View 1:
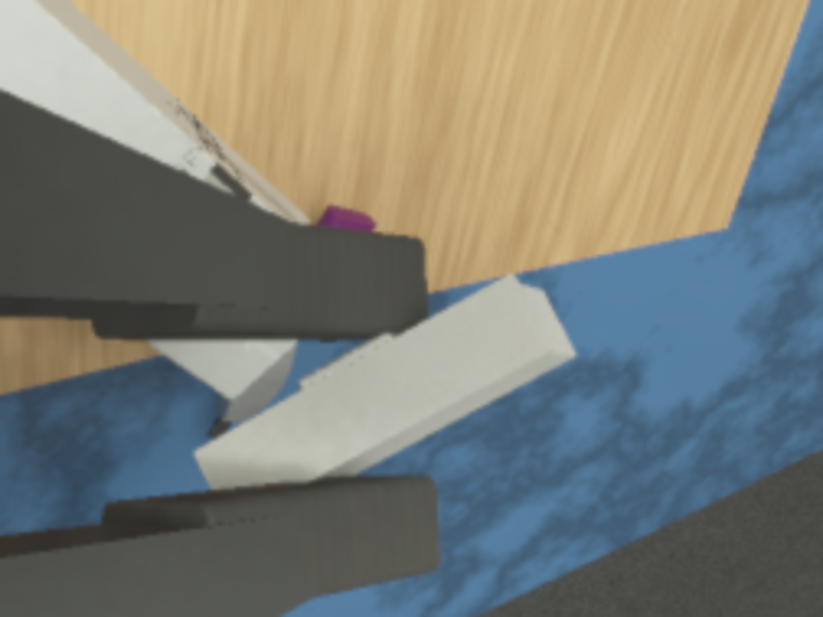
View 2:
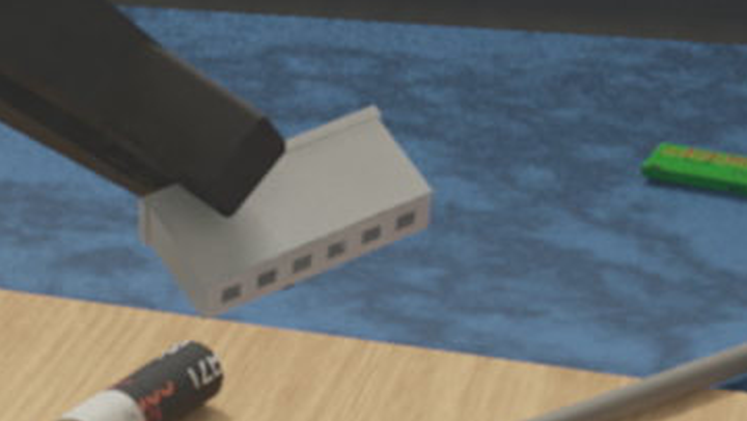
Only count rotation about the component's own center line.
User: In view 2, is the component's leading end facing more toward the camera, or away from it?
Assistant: Toward

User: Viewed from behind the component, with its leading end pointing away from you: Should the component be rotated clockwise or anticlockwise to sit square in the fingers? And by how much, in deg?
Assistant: Clockwise, 25°

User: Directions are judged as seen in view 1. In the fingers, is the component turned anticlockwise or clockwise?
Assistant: Anticlockwise

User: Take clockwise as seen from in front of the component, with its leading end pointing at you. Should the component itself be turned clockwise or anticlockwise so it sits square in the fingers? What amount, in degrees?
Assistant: Anticlockwise, 25°
